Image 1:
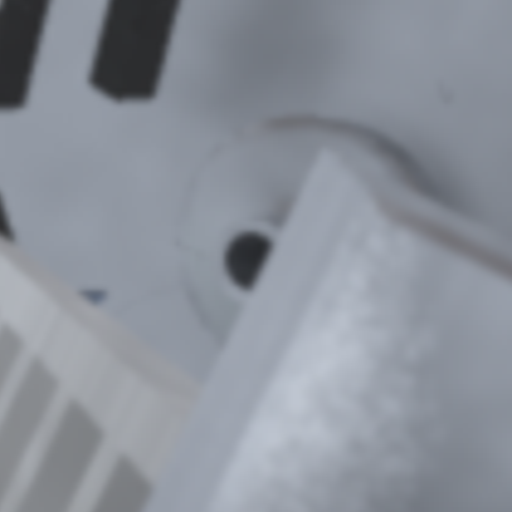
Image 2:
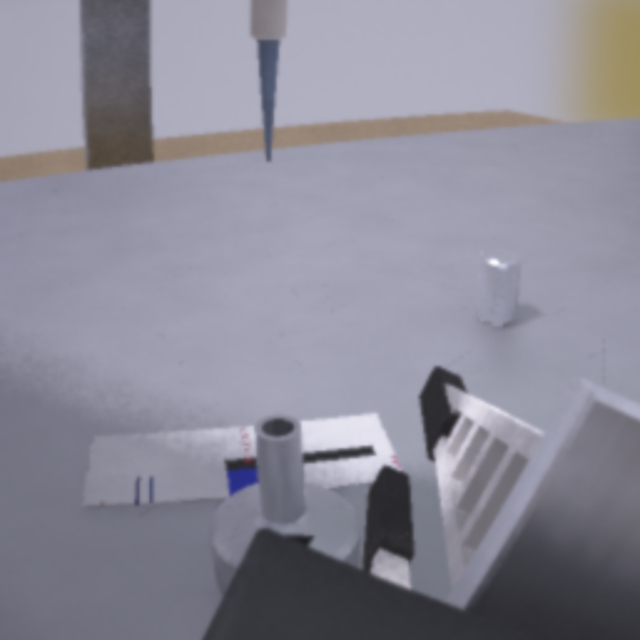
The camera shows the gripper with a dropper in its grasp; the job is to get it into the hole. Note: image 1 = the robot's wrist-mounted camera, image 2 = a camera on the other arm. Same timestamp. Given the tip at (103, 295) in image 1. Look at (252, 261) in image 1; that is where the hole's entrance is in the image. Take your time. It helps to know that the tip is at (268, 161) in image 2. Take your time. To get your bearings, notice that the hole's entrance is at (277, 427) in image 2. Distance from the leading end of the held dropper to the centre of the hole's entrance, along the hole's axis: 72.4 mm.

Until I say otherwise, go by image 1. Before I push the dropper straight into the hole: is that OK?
Yes. It's lined up and straight, so slide it straight in.
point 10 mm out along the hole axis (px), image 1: (236, 265)
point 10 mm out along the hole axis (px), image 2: (276, 395)
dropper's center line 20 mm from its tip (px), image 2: (268, 76)
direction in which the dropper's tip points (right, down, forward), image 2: [-0.03, 0.96, 0.28]
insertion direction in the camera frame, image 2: [-0.03, 0.96, 0.29]
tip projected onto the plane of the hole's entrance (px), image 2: (277, 427)
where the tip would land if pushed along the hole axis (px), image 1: (253, 261)
